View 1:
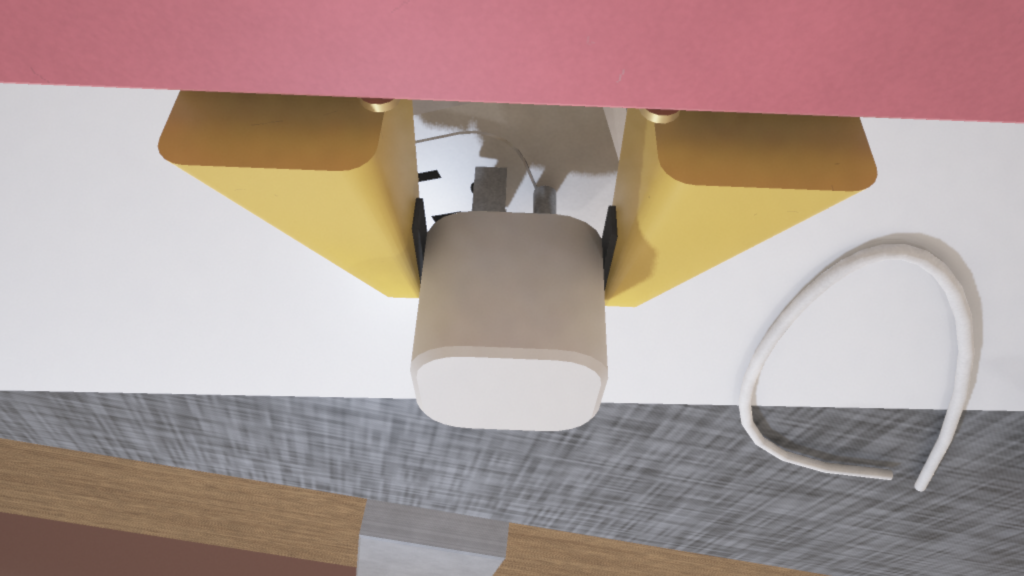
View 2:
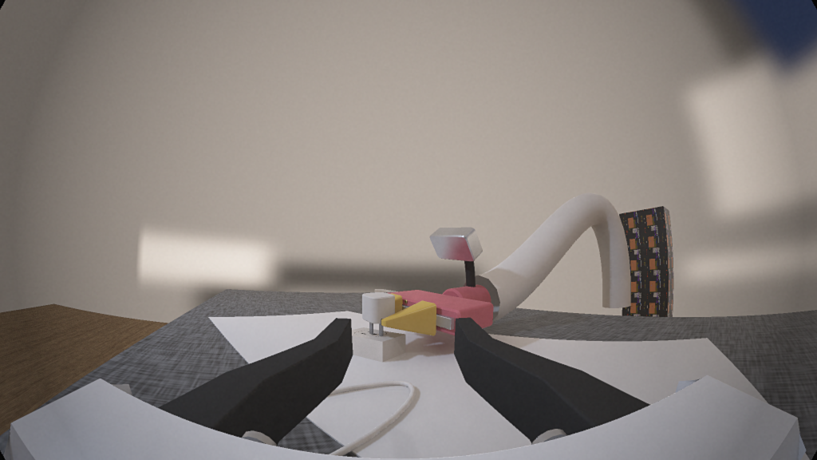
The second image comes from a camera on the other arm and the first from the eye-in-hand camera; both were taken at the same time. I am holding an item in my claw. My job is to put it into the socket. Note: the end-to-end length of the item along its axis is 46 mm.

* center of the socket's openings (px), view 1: [458, 193]
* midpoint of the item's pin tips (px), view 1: [516, 190]
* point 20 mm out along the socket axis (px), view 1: [443, 268]
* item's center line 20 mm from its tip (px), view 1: [513, 270]
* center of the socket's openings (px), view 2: [370, 333]
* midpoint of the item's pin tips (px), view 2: [378, 334]
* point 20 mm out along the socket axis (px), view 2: [370, 316]
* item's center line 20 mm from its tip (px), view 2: [378, 317]
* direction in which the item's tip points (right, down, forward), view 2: [-0.01, 1.00, -0.06]
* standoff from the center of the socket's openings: 0.7 mm
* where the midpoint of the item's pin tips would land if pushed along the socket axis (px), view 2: [378, 335]
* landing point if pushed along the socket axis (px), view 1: [516, 188]

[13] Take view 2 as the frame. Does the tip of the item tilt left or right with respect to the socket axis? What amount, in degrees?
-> 0°

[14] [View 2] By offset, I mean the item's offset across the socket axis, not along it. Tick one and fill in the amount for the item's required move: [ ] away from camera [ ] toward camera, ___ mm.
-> Away from camera, 8.9 mm

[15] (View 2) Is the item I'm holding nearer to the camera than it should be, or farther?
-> It's nearer than it should be.

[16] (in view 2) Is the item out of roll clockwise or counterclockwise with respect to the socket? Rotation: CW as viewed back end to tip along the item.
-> clockwise

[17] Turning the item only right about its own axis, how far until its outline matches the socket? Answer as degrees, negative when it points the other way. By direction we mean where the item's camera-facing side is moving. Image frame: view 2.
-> 21

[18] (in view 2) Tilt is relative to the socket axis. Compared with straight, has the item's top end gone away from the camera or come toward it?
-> Toward

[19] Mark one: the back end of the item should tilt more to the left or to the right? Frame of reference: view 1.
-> left

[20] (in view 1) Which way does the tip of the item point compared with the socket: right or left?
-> Left

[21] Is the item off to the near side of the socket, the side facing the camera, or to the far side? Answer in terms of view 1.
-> near
